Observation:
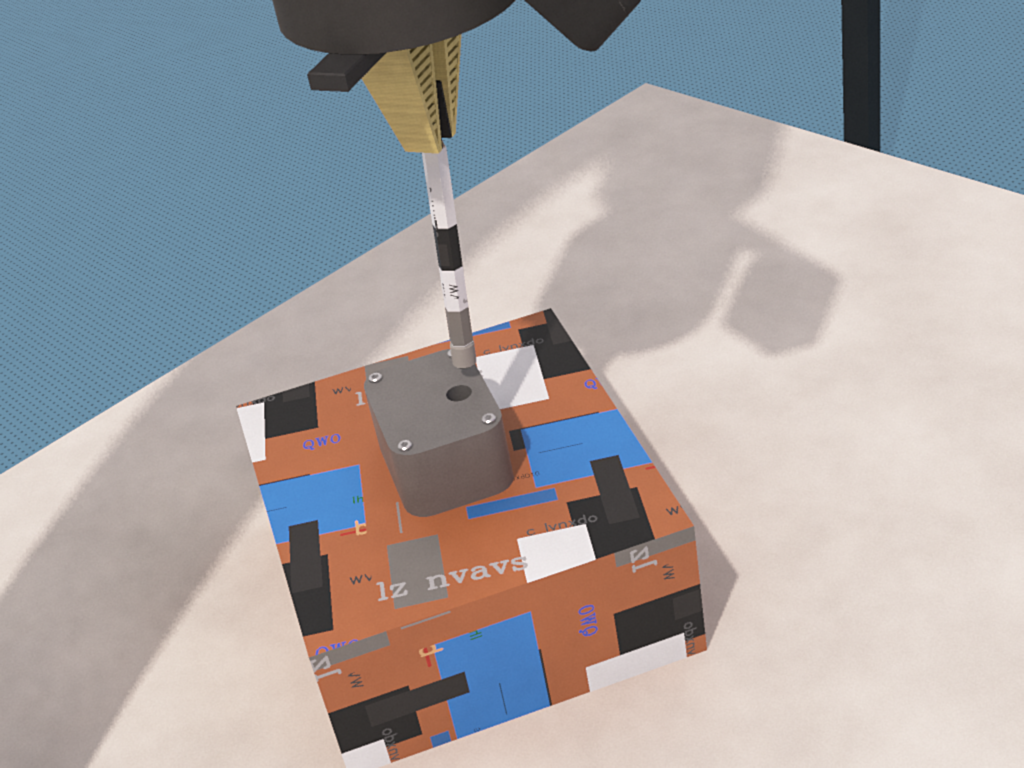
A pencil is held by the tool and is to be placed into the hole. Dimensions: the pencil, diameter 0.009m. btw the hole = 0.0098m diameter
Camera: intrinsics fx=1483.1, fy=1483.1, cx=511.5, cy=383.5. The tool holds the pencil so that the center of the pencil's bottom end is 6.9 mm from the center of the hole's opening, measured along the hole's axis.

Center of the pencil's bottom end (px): (464, 364)
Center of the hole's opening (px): (458, 393)
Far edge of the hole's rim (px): (457, 385)
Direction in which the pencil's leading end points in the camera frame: [0.11, 0.85, 0.51]
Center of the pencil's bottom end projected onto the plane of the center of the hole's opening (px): (468, 378)
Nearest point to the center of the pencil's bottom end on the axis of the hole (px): (455, 378)
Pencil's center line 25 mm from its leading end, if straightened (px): (453, 309)
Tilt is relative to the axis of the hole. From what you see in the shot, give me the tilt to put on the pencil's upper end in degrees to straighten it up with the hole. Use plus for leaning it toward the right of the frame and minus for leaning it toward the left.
-3.2°
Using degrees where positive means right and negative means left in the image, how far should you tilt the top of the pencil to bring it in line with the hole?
-3.2°
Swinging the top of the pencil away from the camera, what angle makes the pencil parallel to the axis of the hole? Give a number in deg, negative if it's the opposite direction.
-5.7
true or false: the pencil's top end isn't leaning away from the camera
false
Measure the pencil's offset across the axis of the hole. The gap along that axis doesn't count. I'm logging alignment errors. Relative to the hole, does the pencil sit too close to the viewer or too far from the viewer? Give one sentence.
It sits too far from the viewer.
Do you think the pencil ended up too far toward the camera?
No
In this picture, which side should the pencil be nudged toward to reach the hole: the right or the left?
It should be nudged toward the left.
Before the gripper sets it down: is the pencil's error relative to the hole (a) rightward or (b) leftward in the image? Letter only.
a
